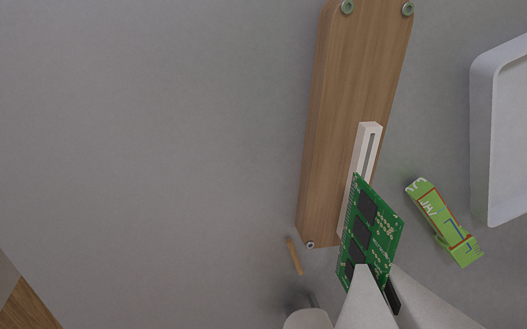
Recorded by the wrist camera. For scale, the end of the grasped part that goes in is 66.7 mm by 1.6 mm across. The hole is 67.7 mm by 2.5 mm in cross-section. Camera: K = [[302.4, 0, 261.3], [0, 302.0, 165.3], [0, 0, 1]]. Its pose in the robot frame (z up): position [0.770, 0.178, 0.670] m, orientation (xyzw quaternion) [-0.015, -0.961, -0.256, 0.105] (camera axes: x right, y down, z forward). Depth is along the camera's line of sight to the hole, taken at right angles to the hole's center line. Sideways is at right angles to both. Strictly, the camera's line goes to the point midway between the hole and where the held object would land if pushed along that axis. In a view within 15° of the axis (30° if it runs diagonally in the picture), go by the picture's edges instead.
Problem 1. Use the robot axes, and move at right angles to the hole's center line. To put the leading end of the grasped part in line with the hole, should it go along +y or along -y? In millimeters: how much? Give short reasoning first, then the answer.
Move right ≈ 18.6 mm, along [-0.79, -0.62, 0.00]
Move farther from the camera ≈ 1.7 mm, along [-0.62, 0.79, 0.00]
y: 18.6 × -0.62 + 1.7 × 0.79 = -10.2 mm
So: 10.2 mm -y
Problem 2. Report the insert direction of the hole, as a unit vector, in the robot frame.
[0.00, 0.00, -1.00]
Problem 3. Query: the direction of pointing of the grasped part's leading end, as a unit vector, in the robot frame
[0.00, 0.00, -1.00]
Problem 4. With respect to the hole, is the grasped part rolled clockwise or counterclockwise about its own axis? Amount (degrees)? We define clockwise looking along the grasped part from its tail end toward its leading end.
2 degrees counterclockwise
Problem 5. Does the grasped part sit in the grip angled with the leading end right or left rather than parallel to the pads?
Left
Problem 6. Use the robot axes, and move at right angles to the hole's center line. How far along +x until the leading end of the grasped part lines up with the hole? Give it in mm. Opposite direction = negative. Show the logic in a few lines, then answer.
Move right ≈ 18.6 mm, along [-0.79, -0.62, 0.00]
Move farther from the camera ≈ 1.7 mm, along [-0.62, 0.79, 0.00]
x: 18.6 × -0.79 + 1.7 × -0.62 = -15.7 mm
So: -15.7
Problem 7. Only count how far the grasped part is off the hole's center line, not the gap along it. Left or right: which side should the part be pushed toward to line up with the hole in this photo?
right
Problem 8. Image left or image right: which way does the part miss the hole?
Image left
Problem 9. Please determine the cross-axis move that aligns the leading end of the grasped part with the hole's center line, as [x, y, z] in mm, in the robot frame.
[-15.7, -10.1, 0.0]
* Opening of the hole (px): (359, 189)
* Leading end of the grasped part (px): (344, 226)
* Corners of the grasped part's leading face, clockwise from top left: (352, 174), (355, 173), (338, 269), (335, 270)
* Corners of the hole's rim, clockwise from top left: (370, 134), (375, 133), (350, 234), (347, 234)
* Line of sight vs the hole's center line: 45 degrees
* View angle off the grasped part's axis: 49 degrees
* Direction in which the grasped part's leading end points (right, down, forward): [-0.21, -0.49, 0.85]
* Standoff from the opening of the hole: 17.2 mm
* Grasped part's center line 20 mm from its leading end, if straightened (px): (363, 255)
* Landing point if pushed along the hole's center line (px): (331, 206)
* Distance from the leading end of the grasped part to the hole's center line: 18.7 mm
